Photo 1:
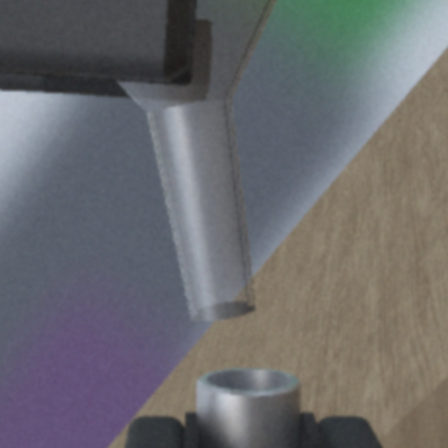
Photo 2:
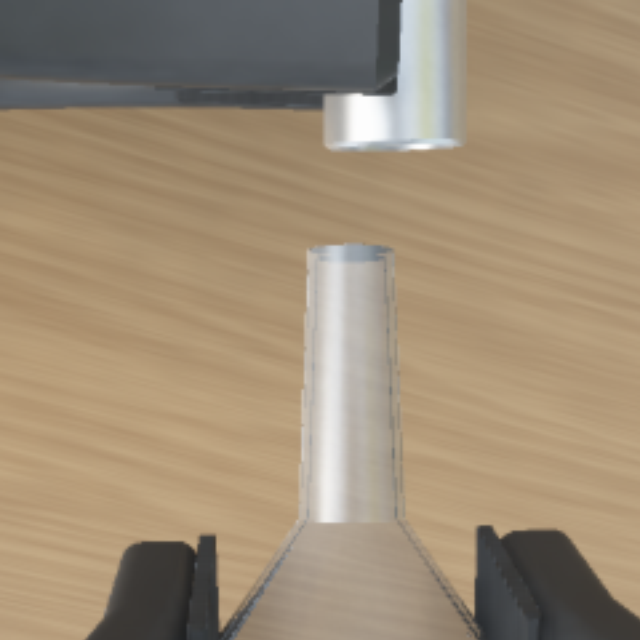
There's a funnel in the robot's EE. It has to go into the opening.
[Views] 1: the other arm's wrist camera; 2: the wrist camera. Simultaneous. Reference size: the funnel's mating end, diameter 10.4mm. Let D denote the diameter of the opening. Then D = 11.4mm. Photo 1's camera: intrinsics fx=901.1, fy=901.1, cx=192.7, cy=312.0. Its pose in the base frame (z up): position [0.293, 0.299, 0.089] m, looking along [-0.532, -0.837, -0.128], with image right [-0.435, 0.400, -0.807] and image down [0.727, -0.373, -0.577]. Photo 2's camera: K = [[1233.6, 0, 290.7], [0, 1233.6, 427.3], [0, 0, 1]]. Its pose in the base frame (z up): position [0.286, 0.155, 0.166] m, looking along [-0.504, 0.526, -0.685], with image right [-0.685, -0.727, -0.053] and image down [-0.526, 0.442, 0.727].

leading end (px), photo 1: (223, 313)
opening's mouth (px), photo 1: (248, 379)
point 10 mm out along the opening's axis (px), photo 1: (249, 305)
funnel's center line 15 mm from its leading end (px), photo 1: (204, 195)
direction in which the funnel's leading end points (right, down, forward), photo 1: [0.17, 0.97, 0.18]
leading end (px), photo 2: (350, 250)
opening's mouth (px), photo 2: (395, 147)
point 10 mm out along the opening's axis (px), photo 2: (396, 250)
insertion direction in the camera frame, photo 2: [-0.02, -0.98, -0.18]
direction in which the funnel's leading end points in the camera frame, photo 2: [0.00, -1.00, -0.01]
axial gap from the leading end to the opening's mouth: 9.7 mm
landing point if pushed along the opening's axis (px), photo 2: (349, 147)
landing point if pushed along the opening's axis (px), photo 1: (223, 388)

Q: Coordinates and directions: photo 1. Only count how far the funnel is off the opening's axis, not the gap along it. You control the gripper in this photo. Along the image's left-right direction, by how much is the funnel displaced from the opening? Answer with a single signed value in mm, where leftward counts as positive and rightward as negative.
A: +3.3 mm

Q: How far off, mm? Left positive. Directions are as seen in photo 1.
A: 3.3 mm

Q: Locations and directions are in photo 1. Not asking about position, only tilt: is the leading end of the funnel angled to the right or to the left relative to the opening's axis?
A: right

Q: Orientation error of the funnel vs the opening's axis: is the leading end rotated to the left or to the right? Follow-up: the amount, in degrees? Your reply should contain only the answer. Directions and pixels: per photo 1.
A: 9 degrees right

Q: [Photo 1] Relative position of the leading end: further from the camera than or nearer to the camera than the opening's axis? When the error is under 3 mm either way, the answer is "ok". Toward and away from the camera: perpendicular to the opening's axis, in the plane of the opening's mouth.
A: nearer

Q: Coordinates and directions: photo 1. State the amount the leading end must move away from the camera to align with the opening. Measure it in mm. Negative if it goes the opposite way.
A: +4.7

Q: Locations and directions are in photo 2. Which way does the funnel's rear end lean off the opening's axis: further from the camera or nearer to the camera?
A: nearer

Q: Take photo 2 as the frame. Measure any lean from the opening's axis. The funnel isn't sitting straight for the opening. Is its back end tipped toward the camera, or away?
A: Toward
